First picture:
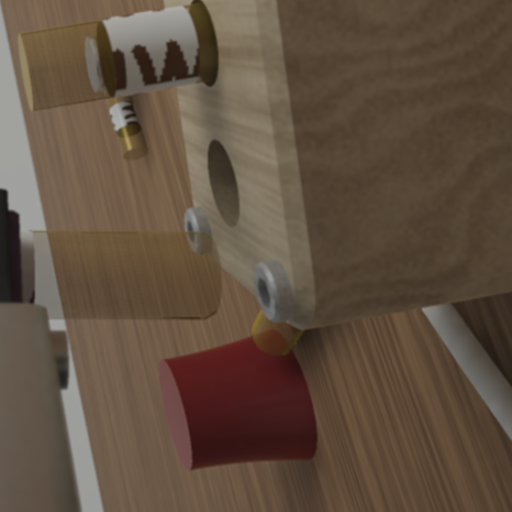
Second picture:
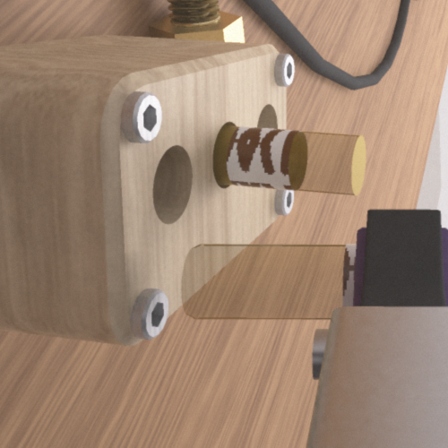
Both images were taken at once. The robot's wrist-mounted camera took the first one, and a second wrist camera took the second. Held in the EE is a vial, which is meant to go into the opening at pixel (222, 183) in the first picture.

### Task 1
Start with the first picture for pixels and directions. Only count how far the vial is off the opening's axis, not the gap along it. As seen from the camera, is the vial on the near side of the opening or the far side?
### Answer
near

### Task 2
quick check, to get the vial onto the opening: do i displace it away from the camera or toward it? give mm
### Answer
away from the camera, 8.3 mm

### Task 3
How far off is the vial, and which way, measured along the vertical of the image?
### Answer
10.8 mm toward the bottom

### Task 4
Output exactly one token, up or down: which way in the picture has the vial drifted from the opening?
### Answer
down

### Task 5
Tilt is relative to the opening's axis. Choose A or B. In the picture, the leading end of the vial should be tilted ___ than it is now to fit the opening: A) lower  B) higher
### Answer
B

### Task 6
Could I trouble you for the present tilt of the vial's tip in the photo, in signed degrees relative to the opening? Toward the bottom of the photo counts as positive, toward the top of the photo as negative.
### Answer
+10°
